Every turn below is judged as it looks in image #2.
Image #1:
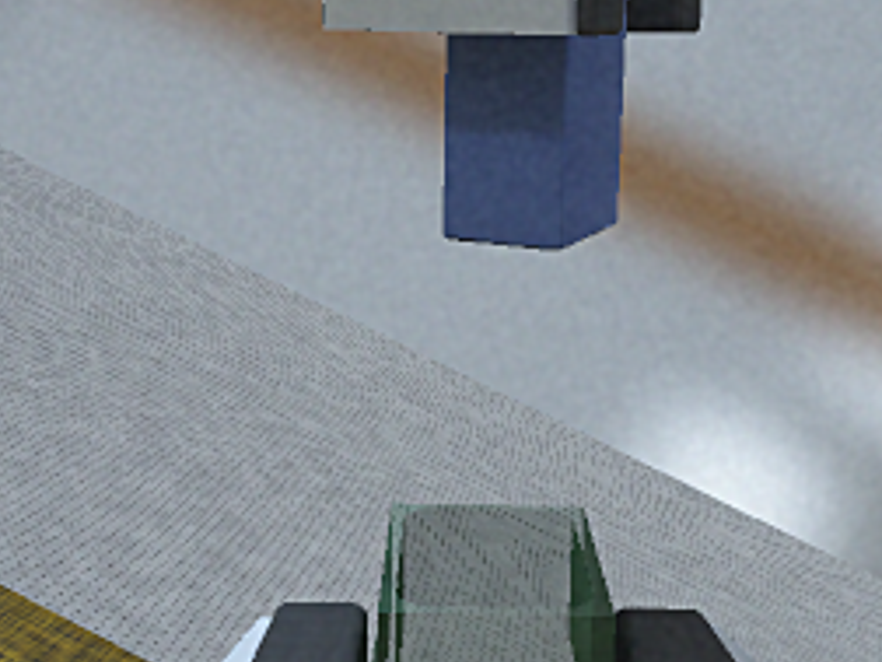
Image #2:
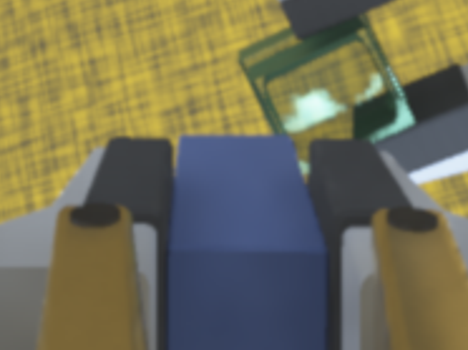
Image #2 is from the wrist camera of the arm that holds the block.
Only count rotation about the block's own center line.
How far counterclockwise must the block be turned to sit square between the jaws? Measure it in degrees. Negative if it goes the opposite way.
0
